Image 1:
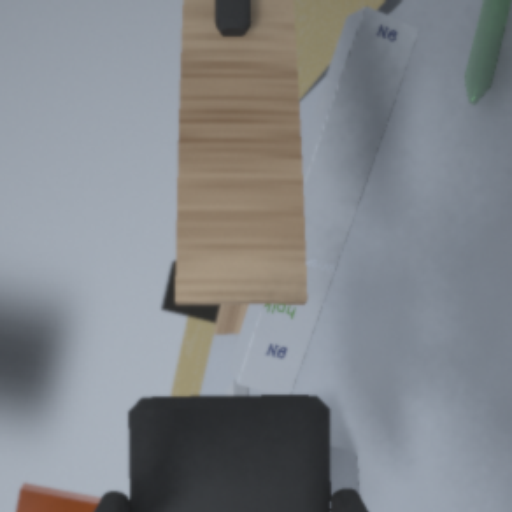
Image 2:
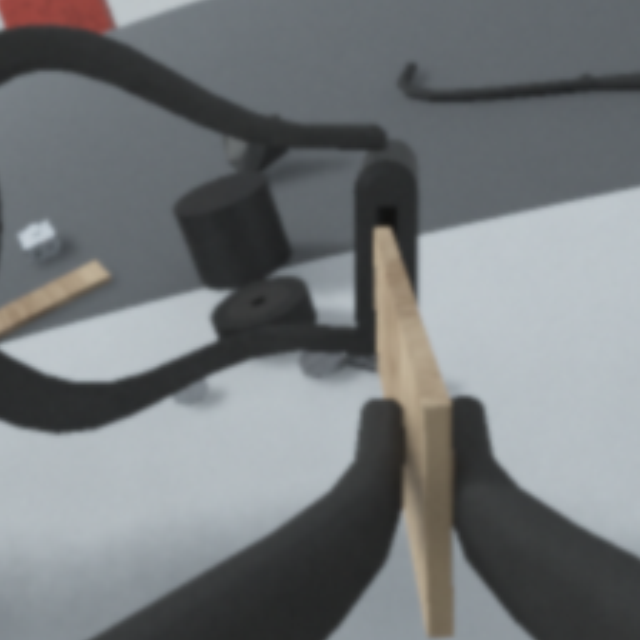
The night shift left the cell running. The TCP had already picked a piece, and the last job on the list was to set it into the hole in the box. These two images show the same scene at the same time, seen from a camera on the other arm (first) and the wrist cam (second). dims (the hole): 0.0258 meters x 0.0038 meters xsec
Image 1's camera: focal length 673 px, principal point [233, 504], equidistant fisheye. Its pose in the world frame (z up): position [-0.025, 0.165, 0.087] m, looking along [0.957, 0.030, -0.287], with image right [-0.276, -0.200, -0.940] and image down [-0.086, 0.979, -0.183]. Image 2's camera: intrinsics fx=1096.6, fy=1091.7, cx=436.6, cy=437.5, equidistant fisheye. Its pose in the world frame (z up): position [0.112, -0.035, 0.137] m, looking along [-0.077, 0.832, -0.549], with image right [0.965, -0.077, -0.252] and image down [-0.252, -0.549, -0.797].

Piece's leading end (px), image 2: [383, 299]
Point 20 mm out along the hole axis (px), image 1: [240, 291]
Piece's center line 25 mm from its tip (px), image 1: [240, 184]
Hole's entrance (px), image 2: [386, 275]
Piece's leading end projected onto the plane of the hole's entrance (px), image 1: [242, 396]
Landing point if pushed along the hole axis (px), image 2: [386, 276]
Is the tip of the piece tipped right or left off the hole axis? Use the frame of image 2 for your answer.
Left
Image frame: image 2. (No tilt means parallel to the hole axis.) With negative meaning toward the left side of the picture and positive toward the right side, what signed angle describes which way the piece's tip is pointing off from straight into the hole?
-5°
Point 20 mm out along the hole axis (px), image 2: [383, 301]
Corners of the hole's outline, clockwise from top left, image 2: [375, 206], [396, 206], [396, 341], [376, 341]
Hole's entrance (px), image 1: [241, 396]
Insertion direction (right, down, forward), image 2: [-0.02, -0.36, 0.93]
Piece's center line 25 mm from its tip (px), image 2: [393, 340]
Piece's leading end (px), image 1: [241, 302]
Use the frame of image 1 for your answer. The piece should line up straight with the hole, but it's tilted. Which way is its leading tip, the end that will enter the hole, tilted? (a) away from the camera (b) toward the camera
b
